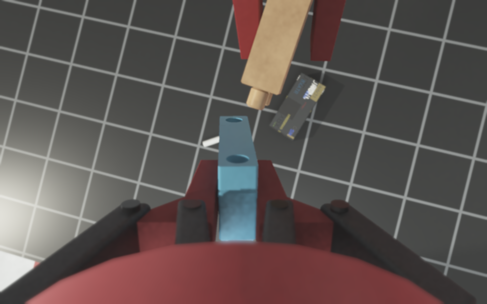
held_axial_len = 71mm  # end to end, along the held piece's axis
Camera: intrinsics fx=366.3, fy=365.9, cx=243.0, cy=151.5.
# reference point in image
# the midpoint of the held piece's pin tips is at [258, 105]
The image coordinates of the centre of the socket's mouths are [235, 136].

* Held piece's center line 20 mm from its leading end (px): [277, 51]
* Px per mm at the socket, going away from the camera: 1.0
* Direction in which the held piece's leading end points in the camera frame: [-0.31, 0.93, 0.19]
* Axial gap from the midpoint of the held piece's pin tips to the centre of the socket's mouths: 7 mm
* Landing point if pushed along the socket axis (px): [258, 123]
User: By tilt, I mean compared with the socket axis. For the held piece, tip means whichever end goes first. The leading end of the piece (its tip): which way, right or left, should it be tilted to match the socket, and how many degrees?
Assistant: Right, 18°
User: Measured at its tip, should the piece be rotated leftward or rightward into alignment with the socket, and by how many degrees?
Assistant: Rightward, 18°
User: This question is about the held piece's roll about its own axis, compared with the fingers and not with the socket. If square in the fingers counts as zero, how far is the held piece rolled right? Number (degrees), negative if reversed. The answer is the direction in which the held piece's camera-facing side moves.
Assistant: 0
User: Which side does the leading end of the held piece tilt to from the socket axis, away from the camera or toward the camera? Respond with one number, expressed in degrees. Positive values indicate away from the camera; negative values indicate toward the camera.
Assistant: -10
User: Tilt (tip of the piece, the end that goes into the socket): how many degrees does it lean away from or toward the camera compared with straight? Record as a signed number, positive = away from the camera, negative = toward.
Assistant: -10°
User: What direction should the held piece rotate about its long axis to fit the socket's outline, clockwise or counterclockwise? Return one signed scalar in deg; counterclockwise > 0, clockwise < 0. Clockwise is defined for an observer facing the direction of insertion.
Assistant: 11
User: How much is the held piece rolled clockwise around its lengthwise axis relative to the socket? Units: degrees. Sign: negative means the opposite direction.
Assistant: 11
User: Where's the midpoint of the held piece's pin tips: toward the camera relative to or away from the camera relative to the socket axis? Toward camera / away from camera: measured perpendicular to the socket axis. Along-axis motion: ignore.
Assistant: Away
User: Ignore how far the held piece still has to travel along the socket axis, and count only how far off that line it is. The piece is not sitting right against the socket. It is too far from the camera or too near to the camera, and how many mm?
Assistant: Too far from the camera, by 15 mm.
